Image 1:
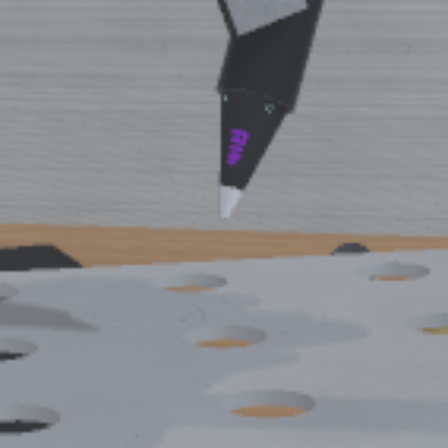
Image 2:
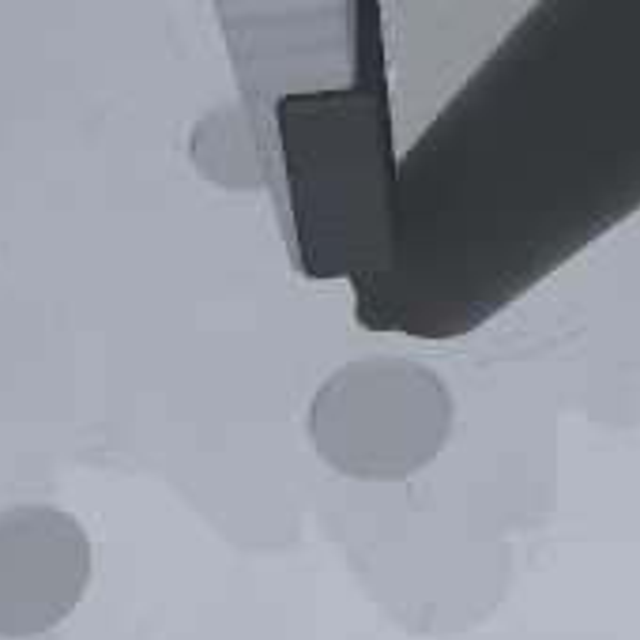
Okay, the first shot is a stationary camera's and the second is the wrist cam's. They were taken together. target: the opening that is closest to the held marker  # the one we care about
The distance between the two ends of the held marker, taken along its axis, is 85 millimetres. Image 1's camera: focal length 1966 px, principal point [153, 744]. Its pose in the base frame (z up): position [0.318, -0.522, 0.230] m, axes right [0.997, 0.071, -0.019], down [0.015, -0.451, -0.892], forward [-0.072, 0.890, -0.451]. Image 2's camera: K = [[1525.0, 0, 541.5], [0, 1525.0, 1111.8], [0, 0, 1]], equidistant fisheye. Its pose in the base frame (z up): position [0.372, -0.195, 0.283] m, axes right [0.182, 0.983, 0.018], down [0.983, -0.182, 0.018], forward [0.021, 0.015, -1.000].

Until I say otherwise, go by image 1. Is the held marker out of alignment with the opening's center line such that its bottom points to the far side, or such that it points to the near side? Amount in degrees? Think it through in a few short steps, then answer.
If it were straight, the held marker would be seen about 78° from end-on
It's seen about 96° from end-on
Its rear end leans 96 - 78 = 18° to the far side, so its bottom points to the near side
Final answer: near side, 18°
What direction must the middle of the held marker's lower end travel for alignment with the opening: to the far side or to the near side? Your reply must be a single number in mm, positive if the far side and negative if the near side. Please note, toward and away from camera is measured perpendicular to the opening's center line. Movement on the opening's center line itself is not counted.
0.0
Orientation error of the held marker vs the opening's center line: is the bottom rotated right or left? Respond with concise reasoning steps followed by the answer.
Bottom at [223, 217]
20 mm back along its center line: [256, 95]
If it were straight, that would be at [223, 90]
The difference has a component of 33.4 px right
At about 6.23 px/mm, that's 33.4 / 6.23 = 5.4 mm
Its rear end leans asin(5.4 / 20) = 16° that way, so its bottom points left
Final answer: left
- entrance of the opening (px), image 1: [224, 336]
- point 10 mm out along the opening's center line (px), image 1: [224, 277]
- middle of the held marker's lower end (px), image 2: [362, 324]
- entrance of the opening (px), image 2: [380, 416]
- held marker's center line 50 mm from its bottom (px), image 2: [591, 107]
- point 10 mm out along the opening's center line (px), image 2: [372, 372]
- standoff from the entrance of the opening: 19.7 mm
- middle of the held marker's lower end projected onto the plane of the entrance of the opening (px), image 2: [380, 416]
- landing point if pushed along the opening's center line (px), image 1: [224, 336]
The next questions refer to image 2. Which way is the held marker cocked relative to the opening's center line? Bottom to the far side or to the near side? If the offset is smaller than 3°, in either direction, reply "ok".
far side
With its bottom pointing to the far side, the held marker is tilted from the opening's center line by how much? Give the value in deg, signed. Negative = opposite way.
+16
